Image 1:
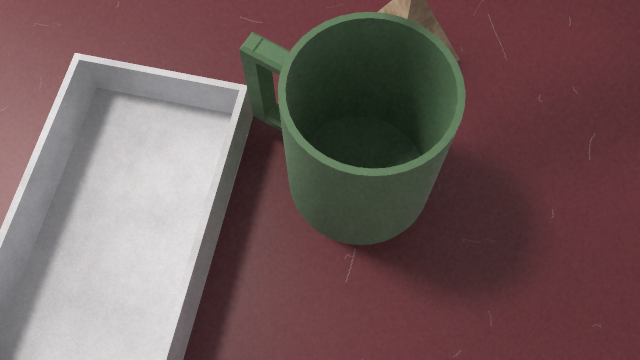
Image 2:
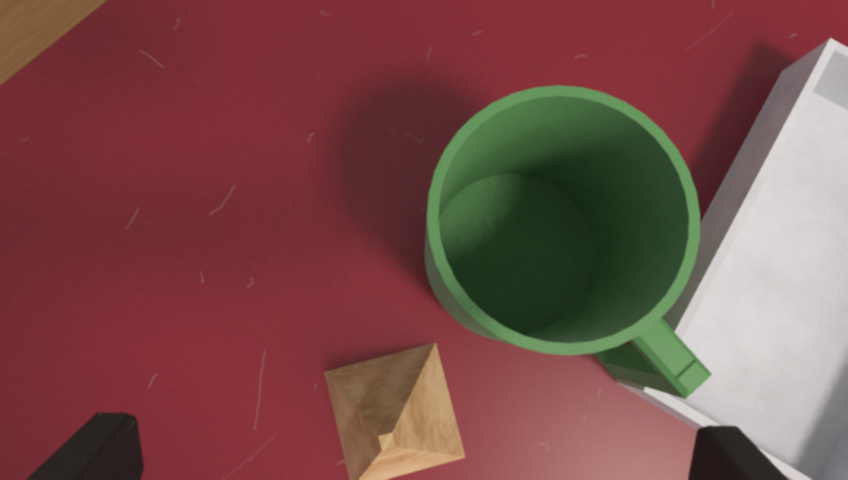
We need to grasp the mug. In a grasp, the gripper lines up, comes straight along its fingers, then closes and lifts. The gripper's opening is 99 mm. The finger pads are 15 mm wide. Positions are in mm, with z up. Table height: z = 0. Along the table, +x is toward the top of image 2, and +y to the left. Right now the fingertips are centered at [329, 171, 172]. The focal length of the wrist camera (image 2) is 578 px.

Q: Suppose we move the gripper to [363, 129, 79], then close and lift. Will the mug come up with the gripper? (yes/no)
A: yes
